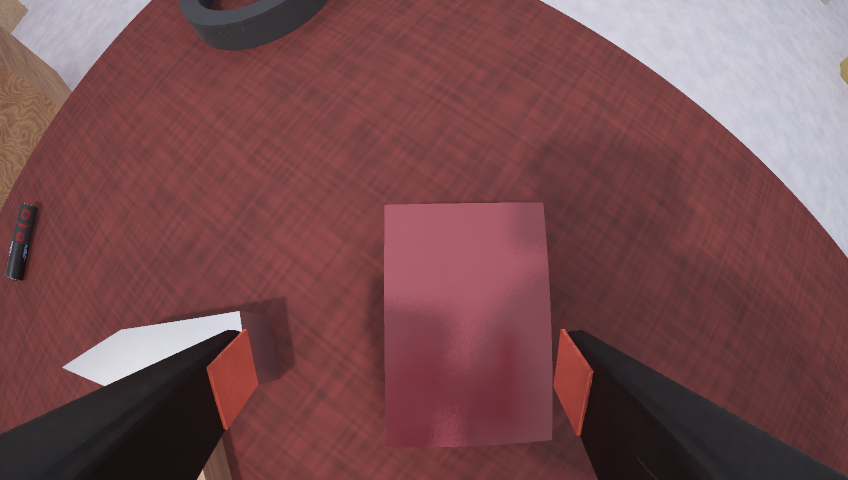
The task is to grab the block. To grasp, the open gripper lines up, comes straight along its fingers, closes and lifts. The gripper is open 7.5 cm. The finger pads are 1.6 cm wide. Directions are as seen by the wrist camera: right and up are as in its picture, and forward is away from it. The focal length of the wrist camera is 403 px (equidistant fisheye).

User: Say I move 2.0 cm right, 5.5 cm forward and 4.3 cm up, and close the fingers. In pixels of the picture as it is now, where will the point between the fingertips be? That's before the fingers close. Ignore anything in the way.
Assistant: (462, 201)

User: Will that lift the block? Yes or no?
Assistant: Yes

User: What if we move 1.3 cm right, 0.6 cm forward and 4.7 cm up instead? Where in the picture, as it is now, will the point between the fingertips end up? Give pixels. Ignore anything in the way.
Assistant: (456, 168)

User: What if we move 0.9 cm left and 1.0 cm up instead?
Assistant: (362, 322)

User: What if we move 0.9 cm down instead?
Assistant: (401, 398)

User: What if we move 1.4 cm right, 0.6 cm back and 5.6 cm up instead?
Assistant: (462, 119)

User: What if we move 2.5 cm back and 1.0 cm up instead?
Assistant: (391, 350)

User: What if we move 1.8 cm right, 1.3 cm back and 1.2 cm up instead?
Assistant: (486, 324)

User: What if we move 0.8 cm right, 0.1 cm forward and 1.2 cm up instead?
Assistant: (432, 313)
